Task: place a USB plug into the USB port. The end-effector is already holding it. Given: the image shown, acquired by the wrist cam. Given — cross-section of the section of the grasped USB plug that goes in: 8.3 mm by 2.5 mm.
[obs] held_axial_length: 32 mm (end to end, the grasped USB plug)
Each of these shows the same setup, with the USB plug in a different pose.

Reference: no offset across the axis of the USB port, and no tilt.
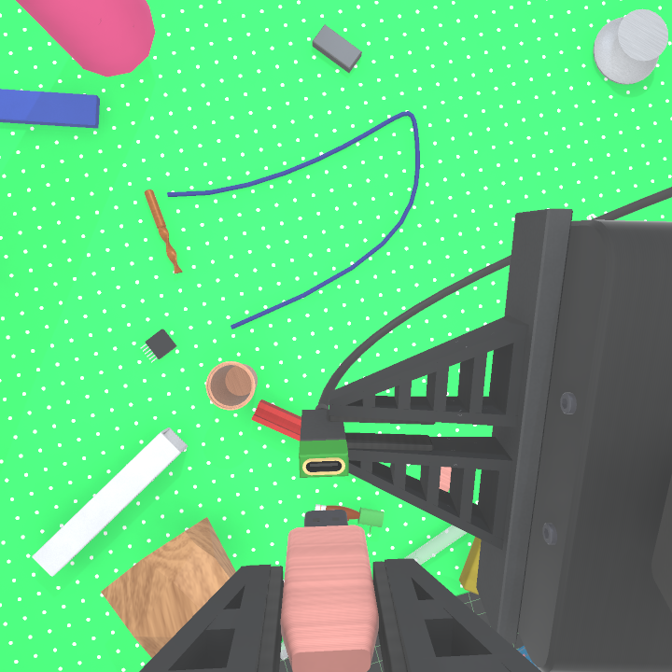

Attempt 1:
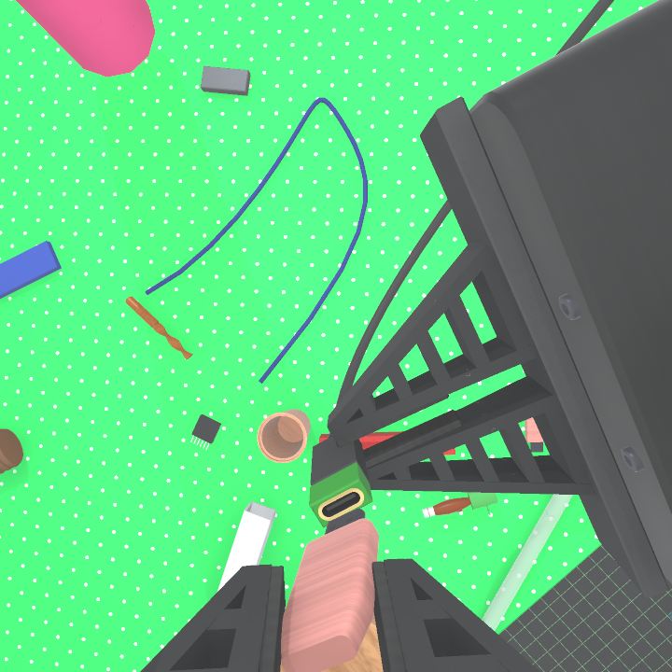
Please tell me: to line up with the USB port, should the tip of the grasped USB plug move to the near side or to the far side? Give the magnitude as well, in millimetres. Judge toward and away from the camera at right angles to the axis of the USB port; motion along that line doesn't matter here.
Near side, 1.0 mm

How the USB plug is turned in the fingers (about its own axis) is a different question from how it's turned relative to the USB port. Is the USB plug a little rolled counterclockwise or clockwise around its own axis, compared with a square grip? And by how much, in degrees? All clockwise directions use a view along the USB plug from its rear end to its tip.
Counterclockwise, 29°

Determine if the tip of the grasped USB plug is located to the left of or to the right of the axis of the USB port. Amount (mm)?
Right, 0.8 mm

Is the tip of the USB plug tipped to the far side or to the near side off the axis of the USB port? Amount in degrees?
Far side, 1°

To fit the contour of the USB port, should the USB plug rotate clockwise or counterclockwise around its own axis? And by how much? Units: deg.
0°

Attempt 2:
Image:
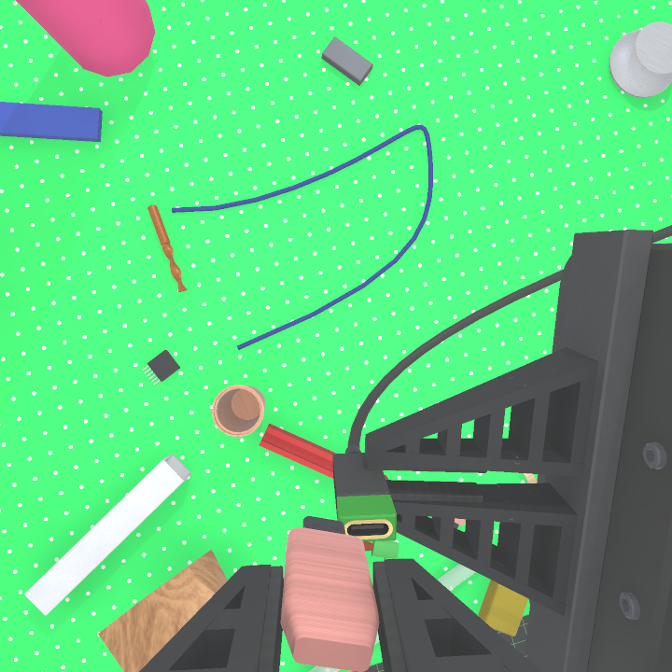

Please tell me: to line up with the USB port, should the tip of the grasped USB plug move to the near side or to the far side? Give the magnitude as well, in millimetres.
Far side, 3.9 mm

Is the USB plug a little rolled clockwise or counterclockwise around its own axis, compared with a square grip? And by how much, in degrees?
Clockwise, 13°

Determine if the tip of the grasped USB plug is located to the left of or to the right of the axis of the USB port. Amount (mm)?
Left, 8.7 mm

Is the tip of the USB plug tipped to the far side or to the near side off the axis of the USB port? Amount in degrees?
Far side, 4°

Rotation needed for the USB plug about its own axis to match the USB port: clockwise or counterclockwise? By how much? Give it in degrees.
Counterclockwise, 13°

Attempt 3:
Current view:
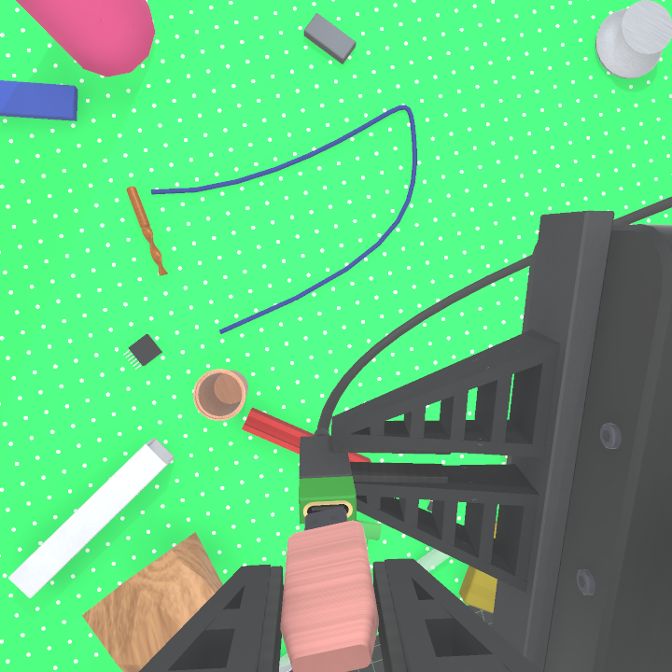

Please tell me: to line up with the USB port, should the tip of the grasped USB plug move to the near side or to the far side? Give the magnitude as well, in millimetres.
Far side, 1.4 mm

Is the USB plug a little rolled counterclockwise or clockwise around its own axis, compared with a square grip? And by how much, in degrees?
Counterclockwise, 11°

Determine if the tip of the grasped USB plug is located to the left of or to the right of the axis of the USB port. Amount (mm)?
Left, 0.5 mm

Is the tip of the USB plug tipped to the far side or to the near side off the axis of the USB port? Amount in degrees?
0°

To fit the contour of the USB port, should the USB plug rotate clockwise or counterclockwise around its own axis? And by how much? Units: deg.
Clockwise, 11°

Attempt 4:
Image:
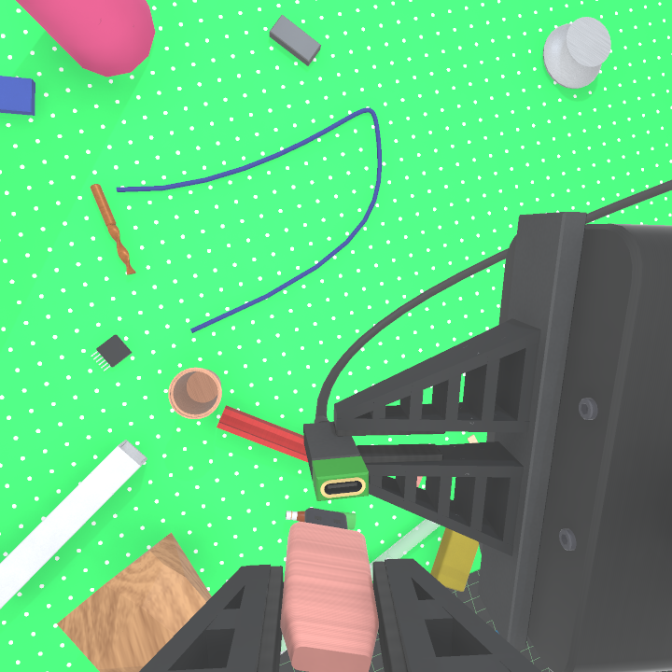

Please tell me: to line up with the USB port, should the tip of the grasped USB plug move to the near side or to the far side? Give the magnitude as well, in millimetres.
Far side, 2.4 mm

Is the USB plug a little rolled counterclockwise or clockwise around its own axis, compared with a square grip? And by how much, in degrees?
Clockwise, 13°

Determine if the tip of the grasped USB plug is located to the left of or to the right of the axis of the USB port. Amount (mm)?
Left, 5.1 mm

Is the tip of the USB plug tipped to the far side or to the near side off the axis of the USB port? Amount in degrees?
Far side, 2°

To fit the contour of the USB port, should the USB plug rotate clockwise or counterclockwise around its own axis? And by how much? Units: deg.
Counterclockwise, 13°

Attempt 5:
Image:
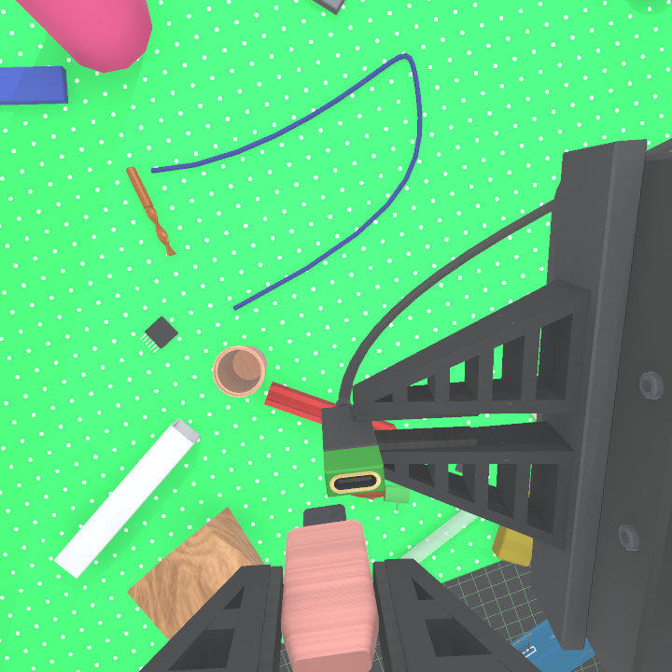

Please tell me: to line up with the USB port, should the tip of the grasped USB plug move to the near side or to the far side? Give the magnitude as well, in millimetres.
Near side, 4.3 mm

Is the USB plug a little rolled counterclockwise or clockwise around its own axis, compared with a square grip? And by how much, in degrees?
Counterclockwise, 6°

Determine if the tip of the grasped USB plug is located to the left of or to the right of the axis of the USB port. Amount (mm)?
Left, 6.6 mm

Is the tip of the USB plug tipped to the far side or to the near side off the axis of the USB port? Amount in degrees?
Far side, 1°

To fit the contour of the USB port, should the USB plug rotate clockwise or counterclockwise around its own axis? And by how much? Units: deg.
Clockwise, 2°
